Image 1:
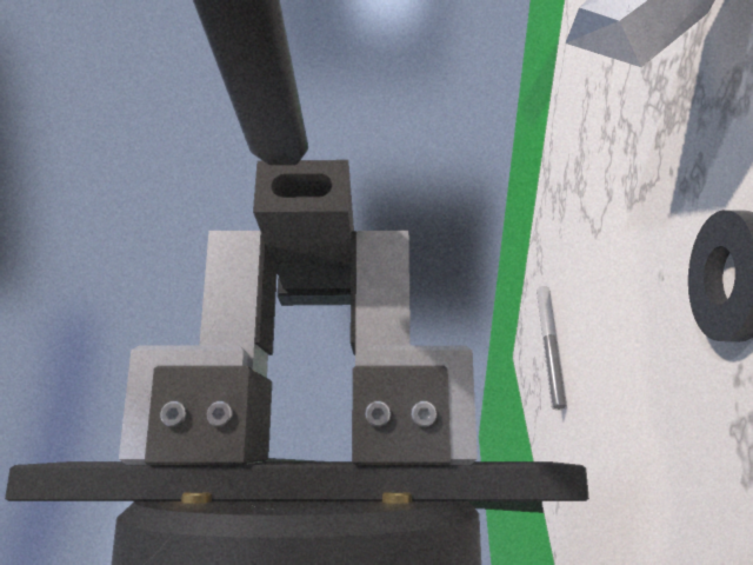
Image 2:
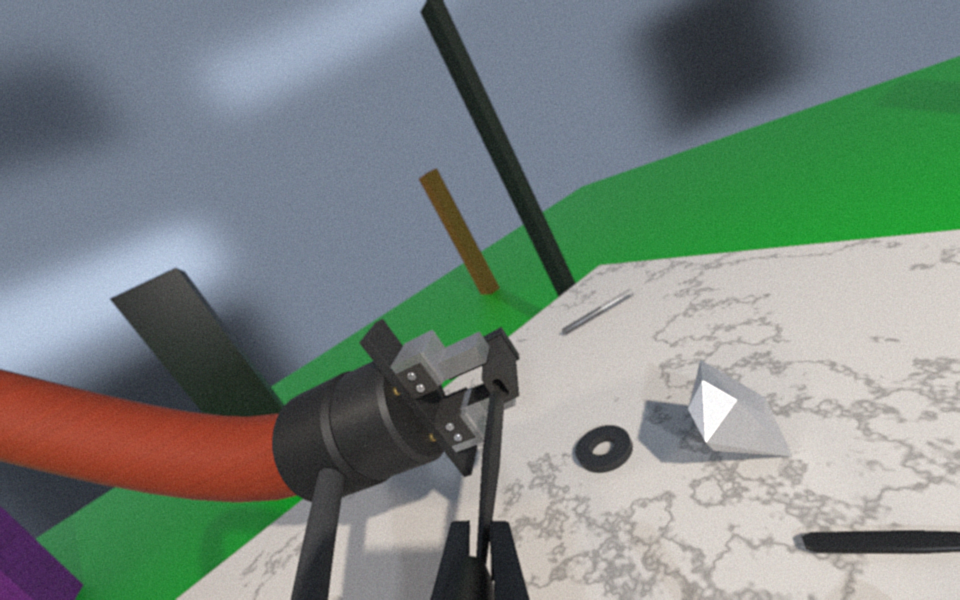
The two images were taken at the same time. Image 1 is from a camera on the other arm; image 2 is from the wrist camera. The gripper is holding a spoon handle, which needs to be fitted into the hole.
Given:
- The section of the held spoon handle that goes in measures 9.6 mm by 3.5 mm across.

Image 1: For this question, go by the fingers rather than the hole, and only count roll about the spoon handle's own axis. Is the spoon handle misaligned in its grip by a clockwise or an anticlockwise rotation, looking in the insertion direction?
Anticlockwise

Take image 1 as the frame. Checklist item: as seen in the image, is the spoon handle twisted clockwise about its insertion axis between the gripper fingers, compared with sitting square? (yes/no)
No

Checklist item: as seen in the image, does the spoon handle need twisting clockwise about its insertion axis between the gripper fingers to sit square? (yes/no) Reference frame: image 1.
Yes

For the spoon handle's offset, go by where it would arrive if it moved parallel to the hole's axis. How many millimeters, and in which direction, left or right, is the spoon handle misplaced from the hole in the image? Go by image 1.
2.2 mm, left

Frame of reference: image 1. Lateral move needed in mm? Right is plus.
2.2 mm

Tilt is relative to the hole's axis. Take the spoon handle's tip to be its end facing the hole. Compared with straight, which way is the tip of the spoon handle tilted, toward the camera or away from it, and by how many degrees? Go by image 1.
Away from the camera, 4°
